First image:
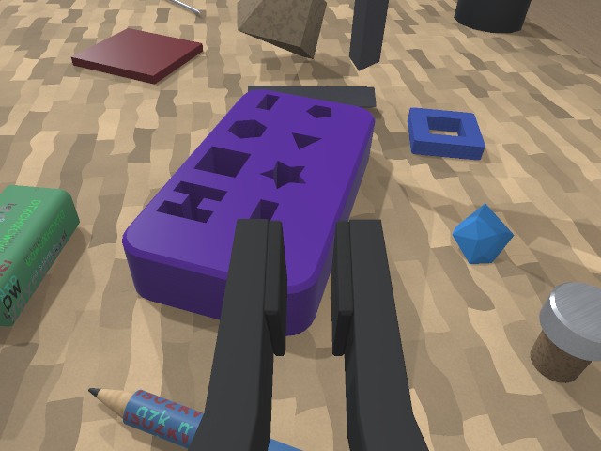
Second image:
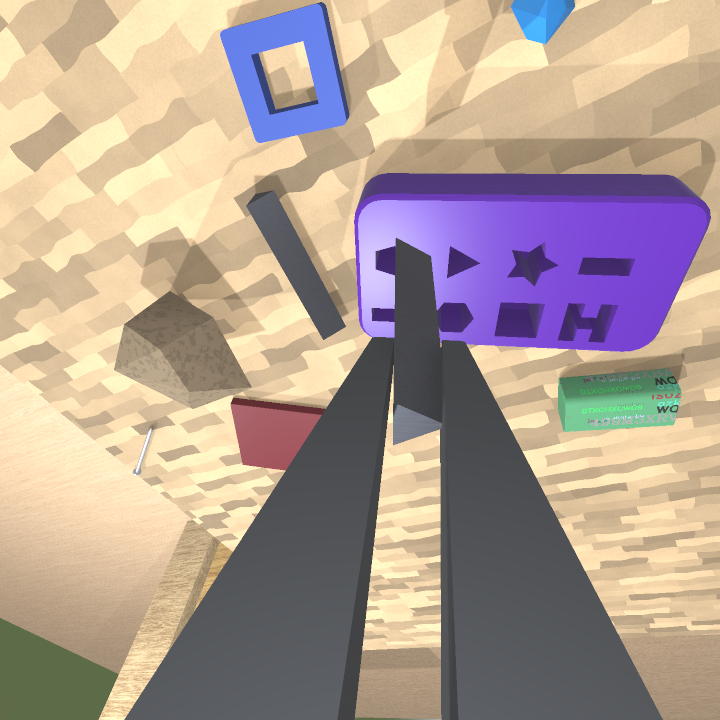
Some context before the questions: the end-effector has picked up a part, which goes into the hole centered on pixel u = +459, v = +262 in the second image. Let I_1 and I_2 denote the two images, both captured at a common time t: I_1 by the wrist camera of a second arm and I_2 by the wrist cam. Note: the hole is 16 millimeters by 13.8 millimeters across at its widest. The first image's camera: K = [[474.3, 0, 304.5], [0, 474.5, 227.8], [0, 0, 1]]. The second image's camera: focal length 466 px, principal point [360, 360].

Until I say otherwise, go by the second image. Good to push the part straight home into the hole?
No. Swing the part's back end 3.5° to the left, pivoting on its leading end. Shift the part 20.2 mm to the right and 21.4 mm away from the viewer. Then push it straight in.
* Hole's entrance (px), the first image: [304, 140]
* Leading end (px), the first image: [362, 63]
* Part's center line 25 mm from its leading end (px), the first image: [369, 7]
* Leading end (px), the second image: [407, 256]
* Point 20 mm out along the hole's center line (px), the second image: [460, 286]
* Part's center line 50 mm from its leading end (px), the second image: [409, 341]
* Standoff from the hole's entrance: 33.5 mm
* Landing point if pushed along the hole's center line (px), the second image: [411, 217]
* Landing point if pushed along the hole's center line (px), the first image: [353, 126]
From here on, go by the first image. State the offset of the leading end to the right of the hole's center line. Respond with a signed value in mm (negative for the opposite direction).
23.9
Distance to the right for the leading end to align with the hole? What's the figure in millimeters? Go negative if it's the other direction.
-23.9
